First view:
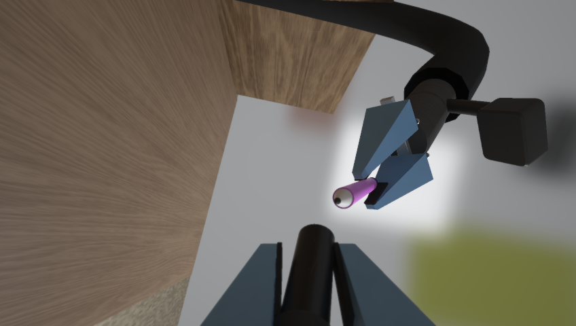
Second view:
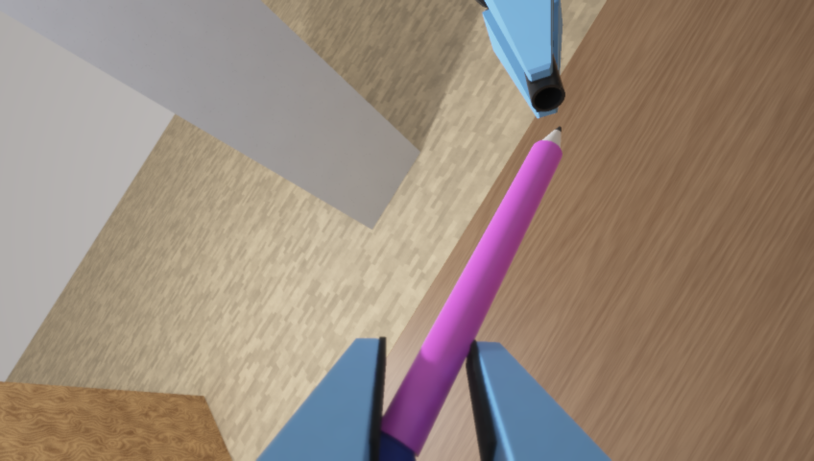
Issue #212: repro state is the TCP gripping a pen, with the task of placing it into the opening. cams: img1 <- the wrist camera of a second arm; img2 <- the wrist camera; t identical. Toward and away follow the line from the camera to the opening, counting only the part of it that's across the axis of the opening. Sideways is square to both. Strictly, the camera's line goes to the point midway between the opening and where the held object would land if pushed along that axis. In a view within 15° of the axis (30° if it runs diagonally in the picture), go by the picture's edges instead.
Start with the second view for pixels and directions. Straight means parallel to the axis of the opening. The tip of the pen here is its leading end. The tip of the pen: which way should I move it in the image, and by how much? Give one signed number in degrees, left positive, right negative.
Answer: 23.3°
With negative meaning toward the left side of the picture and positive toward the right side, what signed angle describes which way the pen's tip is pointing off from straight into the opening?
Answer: +23.3°
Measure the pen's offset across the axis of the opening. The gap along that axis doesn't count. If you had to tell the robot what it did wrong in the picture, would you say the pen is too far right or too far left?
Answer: I'd say it's too far right.
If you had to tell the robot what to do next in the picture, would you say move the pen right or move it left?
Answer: I'd say move it left.
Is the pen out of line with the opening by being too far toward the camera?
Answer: Yes
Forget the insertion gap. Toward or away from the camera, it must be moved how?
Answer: Away from the camera
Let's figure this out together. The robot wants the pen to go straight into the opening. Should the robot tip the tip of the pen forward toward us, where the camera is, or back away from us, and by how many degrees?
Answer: Forward toward us, 16.4 degrees.
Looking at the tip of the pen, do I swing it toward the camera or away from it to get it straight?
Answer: Toward
